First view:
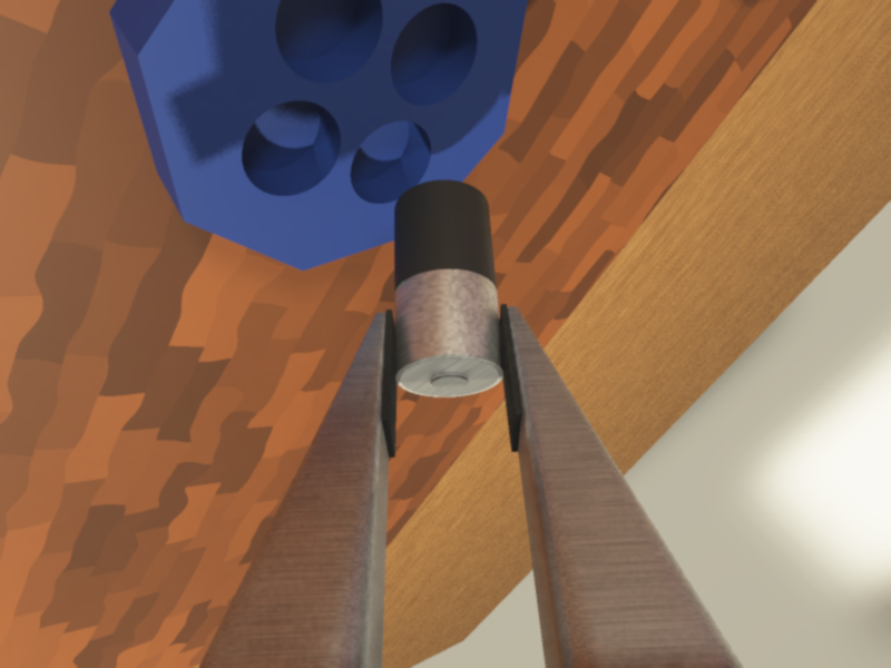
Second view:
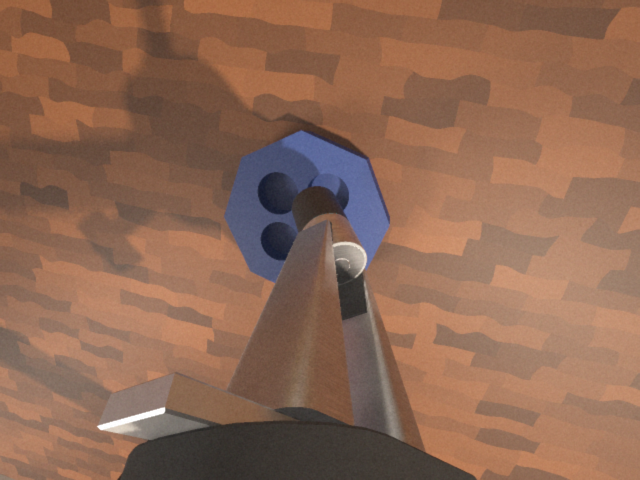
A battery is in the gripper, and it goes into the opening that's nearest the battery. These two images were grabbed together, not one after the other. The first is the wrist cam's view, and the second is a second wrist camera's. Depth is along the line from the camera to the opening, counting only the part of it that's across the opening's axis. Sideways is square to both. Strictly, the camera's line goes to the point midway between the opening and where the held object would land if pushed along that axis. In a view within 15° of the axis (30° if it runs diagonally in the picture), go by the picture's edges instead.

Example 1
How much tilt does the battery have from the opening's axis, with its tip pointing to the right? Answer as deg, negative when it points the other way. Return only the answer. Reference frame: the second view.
-24
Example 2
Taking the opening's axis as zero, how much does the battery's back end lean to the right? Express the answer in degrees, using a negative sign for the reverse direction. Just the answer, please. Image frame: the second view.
+24
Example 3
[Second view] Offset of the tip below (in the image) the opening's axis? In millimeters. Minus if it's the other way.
+1.1
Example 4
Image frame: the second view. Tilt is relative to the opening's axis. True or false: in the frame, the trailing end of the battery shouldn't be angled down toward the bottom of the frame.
True
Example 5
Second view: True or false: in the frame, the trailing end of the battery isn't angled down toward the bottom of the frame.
False
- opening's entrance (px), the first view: (392, 164)
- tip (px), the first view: (441, 210)
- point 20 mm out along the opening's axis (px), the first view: (426, 200)
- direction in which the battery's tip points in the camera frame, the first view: [-0.04, -0.89, 0.46]
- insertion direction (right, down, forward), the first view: [-0.53, -0.65, 0.54]
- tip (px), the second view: (314, 206)
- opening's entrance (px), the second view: (327, 195)
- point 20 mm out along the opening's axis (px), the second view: (320, 201)
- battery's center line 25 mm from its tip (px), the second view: (325, 232)
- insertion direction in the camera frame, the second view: [0.18, -0.31, 0.93]
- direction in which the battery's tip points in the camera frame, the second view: [-0.25, -0.61, 0.75]
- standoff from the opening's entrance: 28.2 mm
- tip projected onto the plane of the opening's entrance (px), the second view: (324, 197)
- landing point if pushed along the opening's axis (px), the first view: (391, 158)
